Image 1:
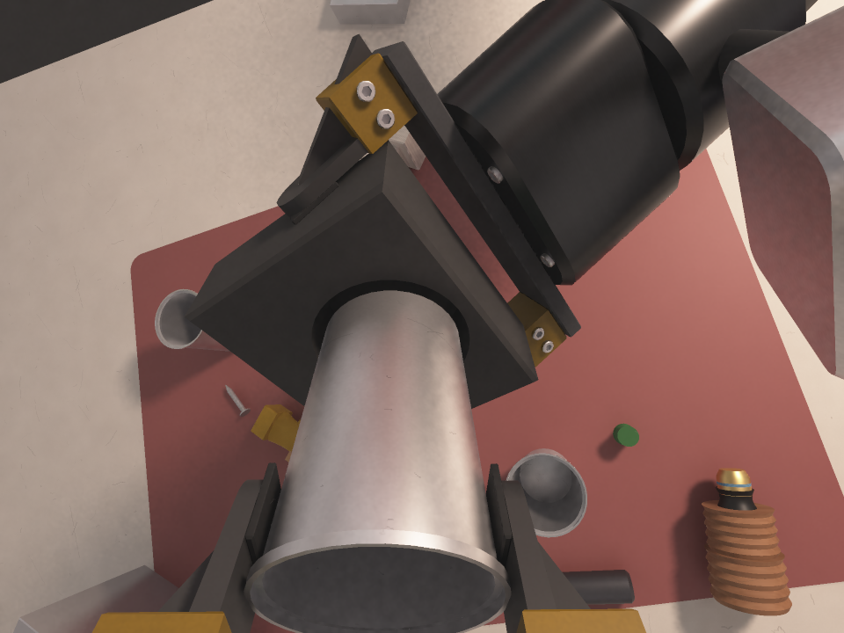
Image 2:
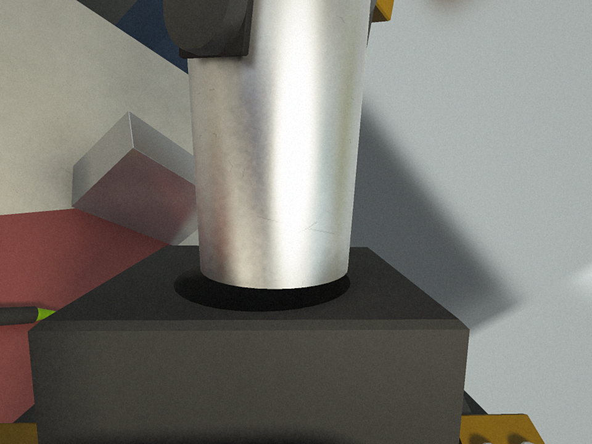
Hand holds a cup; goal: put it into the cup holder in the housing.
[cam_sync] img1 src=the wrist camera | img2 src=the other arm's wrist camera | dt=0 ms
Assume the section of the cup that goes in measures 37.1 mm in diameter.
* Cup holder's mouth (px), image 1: (391, 344)
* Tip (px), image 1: (392, 344)
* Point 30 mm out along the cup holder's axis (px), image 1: (386, 429)
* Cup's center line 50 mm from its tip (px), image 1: (383, 520)
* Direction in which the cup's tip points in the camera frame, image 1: [-0.01, -0.64, 0.76]
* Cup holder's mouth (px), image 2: (264, 277)
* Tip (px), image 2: (275, 264)
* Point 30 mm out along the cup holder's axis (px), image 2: (265, 163)
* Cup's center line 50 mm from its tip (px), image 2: (277, 60)
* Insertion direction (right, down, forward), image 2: [-0.02, 0.99, 0.13]
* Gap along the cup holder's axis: 4 mm
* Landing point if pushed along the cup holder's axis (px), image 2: (274, 280)
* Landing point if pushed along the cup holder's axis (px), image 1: (393, 333)

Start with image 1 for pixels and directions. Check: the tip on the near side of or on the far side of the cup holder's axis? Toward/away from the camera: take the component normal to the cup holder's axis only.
Near side

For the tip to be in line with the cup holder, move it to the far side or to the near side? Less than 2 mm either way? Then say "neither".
Far side

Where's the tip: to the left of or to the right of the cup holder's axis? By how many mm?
0 mm
